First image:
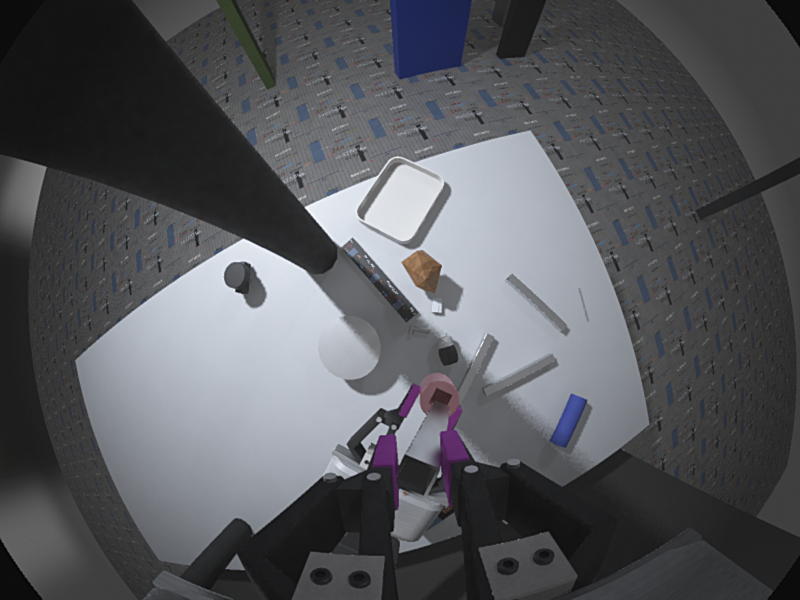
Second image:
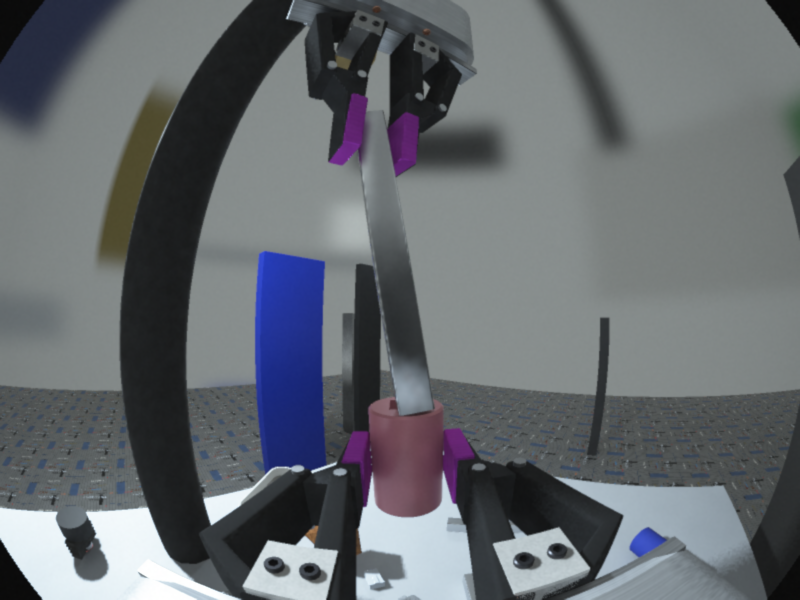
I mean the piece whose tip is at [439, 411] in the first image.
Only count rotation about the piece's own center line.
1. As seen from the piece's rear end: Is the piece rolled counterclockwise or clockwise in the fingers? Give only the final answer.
Clockwise
